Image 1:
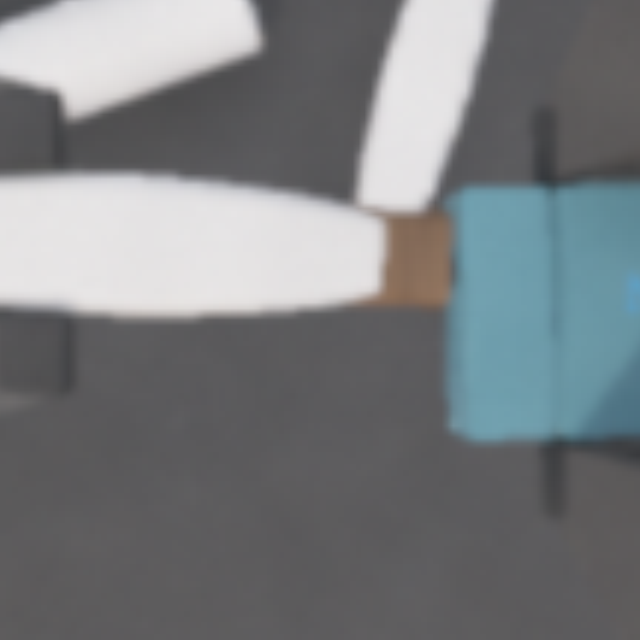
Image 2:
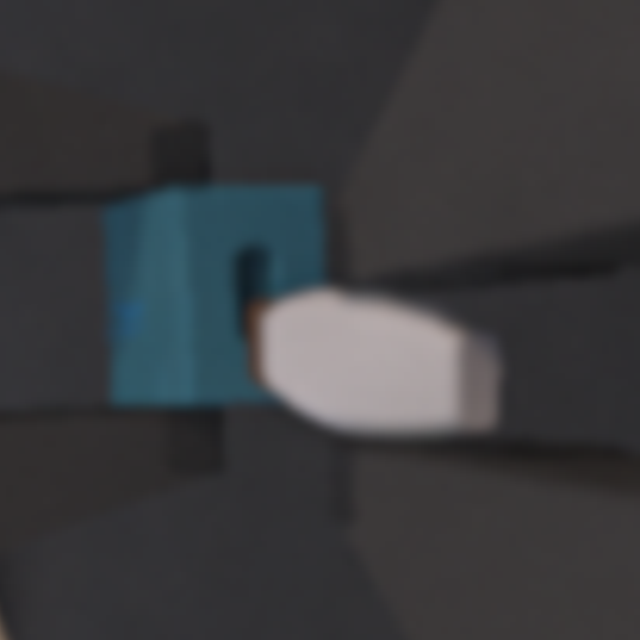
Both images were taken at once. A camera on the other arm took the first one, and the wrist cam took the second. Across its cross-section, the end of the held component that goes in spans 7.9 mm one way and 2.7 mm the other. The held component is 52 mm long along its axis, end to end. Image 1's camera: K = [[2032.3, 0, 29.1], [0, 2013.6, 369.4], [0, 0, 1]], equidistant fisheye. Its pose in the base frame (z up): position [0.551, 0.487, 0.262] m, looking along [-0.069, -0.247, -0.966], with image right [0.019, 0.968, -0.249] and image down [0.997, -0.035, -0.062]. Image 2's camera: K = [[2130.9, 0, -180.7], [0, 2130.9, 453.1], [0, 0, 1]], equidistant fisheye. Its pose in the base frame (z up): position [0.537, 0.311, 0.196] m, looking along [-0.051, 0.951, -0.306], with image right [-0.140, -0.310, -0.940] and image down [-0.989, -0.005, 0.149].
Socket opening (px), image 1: (455, 314)
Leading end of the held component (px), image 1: (448, 259)
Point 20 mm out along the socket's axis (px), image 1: (207, 320)
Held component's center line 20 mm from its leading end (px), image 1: (201, 248)
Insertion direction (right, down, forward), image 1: [0.99, -0.03, -0.10]
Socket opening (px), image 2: (257, 293)
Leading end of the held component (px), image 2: (262, 342)
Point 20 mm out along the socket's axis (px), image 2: (345, 282)
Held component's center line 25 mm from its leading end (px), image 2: (350, 358)
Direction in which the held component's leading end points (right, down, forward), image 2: [-0.08, -0.10, 0.99]
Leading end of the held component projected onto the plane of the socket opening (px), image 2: (260, 343)
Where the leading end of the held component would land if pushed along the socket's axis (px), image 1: (453, 258)

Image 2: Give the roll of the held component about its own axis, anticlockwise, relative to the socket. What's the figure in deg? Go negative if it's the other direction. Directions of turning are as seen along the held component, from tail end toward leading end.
-1.4

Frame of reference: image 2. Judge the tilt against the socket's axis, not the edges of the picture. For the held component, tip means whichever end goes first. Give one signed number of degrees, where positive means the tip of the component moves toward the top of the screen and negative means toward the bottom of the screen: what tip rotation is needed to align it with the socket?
-3.6

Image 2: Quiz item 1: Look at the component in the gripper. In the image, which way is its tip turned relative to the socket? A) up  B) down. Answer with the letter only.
A

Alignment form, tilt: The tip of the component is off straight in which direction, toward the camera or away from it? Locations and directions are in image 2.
The tip is off straight by 5.3° away from the camera.

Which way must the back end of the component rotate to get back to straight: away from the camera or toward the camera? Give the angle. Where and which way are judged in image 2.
Away from the camera, 5.3°
